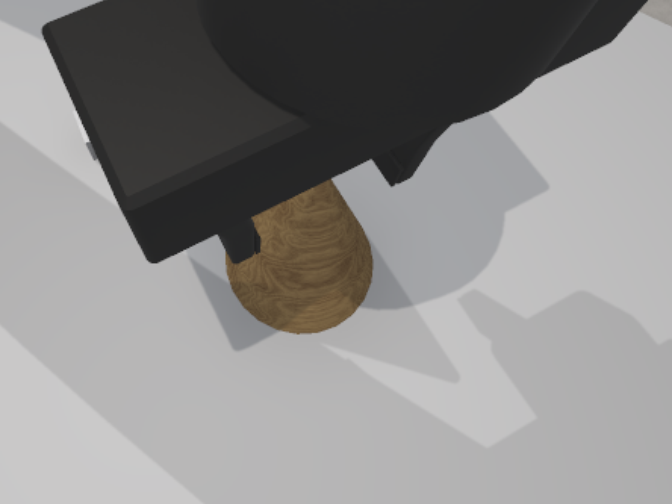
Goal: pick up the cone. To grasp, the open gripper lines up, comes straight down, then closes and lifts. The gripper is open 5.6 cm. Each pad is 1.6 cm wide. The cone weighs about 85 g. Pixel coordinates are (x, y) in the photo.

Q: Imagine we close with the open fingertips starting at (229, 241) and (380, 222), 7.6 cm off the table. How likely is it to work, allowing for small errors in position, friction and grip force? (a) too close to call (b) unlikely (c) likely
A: a
